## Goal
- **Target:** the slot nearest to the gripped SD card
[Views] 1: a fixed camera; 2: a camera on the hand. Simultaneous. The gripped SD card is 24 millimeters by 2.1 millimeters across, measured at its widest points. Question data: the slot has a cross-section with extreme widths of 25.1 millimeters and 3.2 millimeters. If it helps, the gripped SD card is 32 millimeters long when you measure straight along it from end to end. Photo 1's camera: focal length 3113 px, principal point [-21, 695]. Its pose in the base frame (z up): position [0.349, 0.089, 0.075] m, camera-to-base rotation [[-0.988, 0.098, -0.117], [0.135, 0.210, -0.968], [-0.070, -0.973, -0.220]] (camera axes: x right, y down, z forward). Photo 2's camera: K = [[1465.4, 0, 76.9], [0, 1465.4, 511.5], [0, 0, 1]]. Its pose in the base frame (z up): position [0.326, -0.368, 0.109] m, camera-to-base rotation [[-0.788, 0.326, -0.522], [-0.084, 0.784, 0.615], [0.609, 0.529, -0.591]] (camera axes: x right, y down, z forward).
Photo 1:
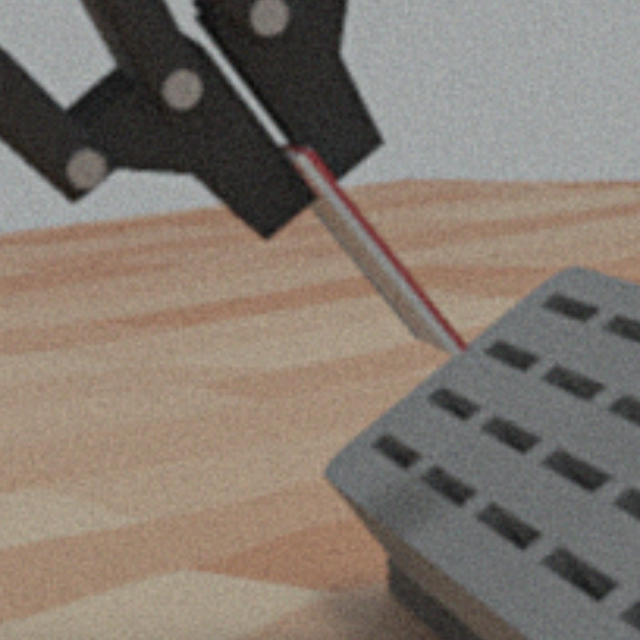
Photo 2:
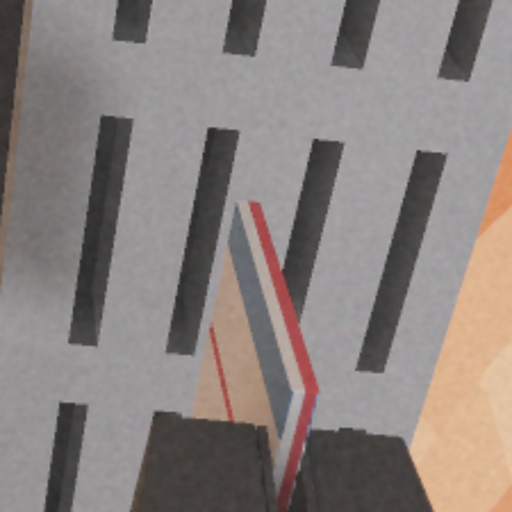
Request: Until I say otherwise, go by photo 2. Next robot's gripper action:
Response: It's lined up and straight, so slide it straight in.
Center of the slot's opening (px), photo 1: [509, 434]
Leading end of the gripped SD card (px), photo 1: [442, 343]
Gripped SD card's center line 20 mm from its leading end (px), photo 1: [346, 223]
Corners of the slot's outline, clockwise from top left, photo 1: [477, 429], [495, 413], [543, 439], [523, 455]
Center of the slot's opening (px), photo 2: [200, 247]
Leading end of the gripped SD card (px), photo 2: [222, 320]
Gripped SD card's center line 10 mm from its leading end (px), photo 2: [235, 375]
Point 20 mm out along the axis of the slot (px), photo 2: [224, 346]
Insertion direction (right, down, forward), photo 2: [-0.04, -0.59, 0.80]
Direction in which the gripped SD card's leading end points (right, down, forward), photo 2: [-0.03, -0.59, 0.81]
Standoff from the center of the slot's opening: 15.0 mm
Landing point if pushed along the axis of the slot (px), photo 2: [204, 247]
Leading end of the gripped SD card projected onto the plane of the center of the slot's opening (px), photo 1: [511, 432]
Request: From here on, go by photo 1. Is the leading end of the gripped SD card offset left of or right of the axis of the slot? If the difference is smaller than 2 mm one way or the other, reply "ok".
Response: ok
